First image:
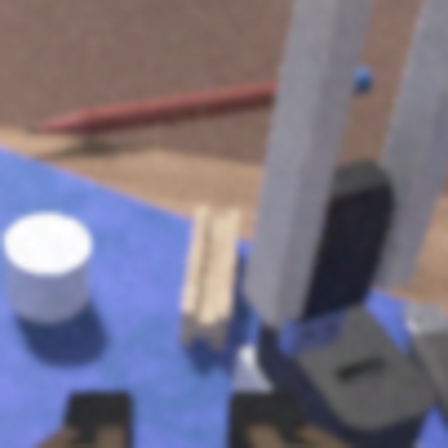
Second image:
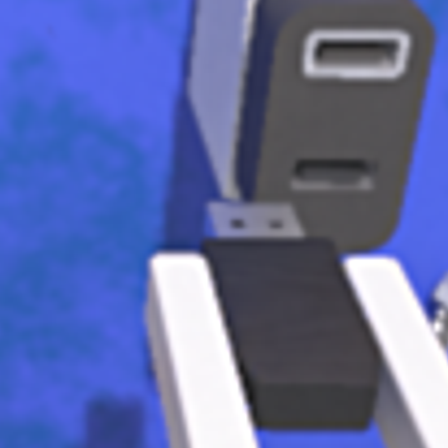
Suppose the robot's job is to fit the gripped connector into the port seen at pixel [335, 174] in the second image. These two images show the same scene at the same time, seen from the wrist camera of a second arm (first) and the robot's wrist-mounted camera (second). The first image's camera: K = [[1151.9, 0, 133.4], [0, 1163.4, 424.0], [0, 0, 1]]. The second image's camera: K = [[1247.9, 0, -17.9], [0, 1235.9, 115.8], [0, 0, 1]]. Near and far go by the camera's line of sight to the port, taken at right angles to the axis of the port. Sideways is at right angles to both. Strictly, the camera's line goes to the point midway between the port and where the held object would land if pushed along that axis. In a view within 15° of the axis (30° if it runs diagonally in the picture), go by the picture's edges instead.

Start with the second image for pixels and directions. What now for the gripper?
Move the gripped connector 14.1 mm right and 7.8 mm away from the camera. Then guide it straight in.
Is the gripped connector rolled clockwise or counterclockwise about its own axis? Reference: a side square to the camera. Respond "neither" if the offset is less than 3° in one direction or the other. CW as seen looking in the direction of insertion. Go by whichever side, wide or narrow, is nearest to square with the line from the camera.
clockwise
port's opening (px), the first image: (363, 370)
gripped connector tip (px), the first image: (308, 343)
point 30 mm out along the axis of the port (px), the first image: (396, 264)
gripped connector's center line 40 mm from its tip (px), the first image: (349, 183)
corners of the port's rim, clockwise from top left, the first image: (332, 369), (381, 353), (395, 370), (345, 386)
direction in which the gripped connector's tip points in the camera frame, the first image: [-0.06, 0.65, 0.76]
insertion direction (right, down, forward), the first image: [-0.06, 0.65, 0.76]
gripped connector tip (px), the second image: (247, 216)
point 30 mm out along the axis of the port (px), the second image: (391, 288)
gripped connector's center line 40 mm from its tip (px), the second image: (312, 401)
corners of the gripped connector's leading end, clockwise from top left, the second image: (206, 202), (290, 203), (286, 229), (203, 228)
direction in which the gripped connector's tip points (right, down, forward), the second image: [0.00, -0.47, 0.89]
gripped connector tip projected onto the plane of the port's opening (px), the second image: (230, 169)
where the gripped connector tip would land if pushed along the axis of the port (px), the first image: (297, 388)
